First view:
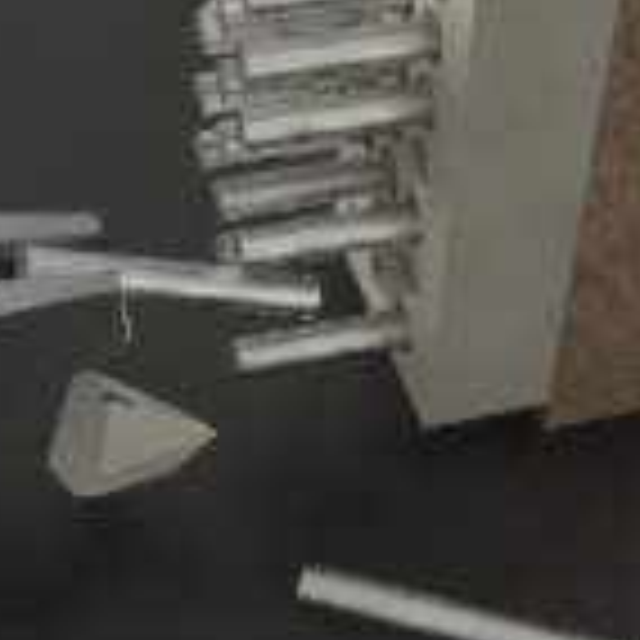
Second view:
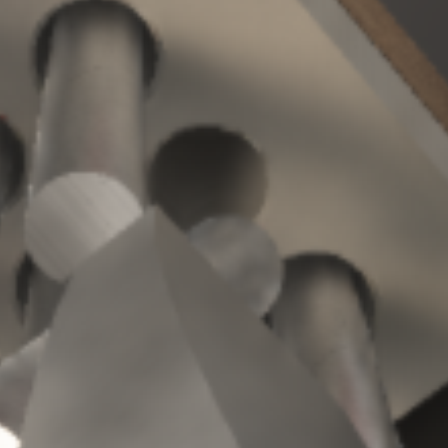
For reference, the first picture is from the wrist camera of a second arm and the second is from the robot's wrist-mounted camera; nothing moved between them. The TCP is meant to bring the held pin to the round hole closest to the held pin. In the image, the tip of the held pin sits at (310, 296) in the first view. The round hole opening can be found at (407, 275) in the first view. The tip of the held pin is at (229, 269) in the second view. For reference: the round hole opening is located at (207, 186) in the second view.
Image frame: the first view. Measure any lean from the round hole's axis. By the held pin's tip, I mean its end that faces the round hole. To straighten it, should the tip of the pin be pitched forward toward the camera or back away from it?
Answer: The tip should be pitched forward toward the camera.
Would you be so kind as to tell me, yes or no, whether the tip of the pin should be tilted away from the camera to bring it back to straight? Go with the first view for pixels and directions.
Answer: No
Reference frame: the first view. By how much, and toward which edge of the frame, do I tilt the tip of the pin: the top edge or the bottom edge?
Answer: 15° toward the top edge
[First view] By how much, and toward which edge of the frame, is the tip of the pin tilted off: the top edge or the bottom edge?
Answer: 15° toward the bottom edge
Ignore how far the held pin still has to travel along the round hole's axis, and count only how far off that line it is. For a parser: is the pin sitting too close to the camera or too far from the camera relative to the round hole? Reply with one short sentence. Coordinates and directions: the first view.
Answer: It is too close to the camera.
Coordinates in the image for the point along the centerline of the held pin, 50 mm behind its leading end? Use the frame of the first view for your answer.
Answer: (48, 268)
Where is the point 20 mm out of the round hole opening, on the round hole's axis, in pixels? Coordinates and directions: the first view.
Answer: (303, 294)
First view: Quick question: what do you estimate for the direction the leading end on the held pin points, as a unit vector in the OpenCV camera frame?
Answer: [0.89, 0.15, 0.42]
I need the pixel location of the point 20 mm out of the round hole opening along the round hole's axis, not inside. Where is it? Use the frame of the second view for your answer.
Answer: (219, 300)
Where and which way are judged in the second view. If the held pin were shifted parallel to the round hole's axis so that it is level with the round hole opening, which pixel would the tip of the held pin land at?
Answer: (216, 163)
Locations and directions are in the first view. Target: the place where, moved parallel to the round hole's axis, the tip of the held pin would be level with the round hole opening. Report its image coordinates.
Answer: (410, 277)
